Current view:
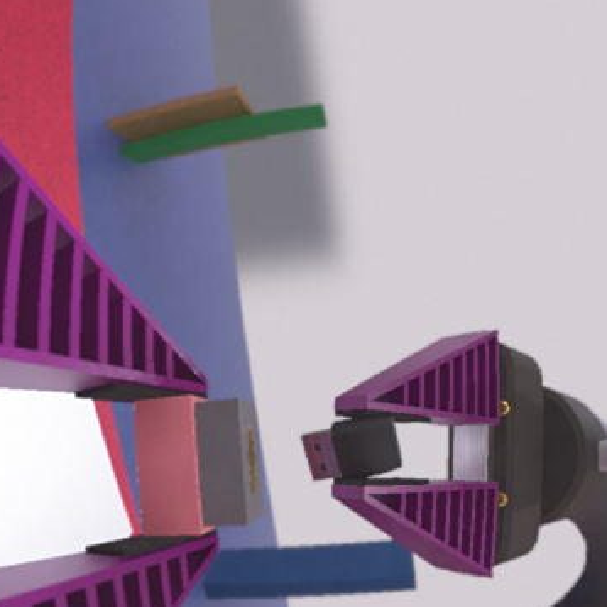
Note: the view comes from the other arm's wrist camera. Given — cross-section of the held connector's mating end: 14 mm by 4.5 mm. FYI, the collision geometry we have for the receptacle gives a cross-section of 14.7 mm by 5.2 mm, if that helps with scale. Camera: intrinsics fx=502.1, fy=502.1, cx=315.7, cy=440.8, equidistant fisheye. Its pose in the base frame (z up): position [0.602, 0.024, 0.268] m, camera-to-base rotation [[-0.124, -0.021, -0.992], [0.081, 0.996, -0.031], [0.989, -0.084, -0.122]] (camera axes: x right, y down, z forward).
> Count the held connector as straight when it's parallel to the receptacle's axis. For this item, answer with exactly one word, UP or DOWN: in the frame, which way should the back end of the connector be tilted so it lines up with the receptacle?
DOWN
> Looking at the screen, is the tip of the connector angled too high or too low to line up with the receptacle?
Too low
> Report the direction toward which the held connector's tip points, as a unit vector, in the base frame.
[-0.15, 0.09, -0.99]
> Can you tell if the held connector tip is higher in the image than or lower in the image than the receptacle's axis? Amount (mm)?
Higher, 0.1 mm
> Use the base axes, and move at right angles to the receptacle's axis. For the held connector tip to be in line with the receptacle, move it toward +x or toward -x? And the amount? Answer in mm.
+x, 31.3 mm
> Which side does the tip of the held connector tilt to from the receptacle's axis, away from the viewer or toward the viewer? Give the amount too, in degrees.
Away, 10 degrees
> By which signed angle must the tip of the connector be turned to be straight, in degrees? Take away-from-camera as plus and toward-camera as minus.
-10°
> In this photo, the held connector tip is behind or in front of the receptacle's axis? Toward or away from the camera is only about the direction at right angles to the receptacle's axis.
Behind
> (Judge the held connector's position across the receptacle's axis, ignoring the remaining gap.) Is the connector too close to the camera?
No.
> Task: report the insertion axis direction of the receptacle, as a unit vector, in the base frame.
[0.02, -0.01, -1.00]
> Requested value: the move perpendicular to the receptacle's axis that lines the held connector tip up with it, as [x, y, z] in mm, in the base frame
[31.3, 0.1, 0.7]
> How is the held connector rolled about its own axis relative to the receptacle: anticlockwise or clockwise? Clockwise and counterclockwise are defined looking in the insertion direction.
Anticlockwise
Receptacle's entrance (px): (251, 461)
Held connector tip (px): (307, 456)
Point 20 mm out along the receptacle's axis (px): (339, 454)
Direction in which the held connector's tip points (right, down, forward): [-0.95, 0.17, 0.26]
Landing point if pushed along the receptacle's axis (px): (276, 459)
